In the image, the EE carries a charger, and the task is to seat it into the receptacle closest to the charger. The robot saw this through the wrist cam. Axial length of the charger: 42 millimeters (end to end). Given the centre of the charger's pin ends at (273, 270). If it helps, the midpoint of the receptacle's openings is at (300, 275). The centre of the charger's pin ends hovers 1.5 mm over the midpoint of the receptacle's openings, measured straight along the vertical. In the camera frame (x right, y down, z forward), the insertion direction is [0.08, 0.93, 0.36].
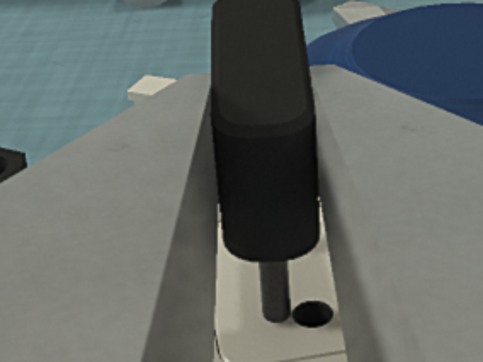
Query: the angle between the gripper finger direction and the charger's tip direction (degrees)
71
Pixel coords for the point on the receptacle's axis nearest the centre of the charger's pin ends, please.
(300, 268)
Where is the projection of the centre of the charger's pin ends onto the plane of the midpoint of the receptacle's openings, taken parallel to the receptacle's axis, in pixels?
(274, 277)
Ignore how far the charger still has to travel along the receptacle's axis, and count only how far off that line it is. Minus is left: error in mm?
-4.2 mm
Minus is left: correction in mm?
4.2 mm
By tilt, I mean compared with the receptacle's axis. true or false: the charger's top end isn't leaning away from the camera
true
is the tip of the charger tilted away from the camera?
yes
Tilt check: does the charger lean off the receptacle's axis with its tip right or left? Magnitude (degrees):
1 deg left
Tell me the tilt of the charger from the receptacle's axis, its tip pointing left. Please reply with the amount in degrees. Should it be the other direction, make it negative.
1
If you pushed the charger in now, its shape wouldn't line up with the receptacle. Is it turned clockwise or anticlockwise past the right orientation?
It's turned clockwise past it.
